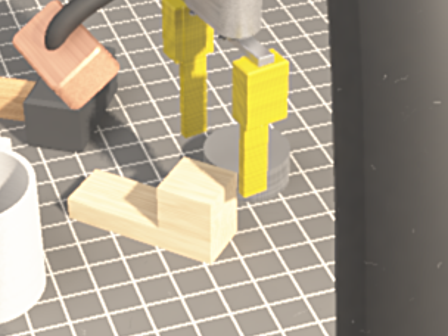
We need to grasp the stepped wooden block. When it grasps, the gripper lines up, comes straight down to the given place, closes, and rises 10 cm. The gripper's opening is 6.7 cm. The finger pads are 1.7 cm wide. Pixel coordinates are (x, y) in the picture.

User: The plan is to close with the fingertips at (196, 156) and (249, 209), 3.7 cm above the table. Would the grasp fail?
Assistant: Yes.
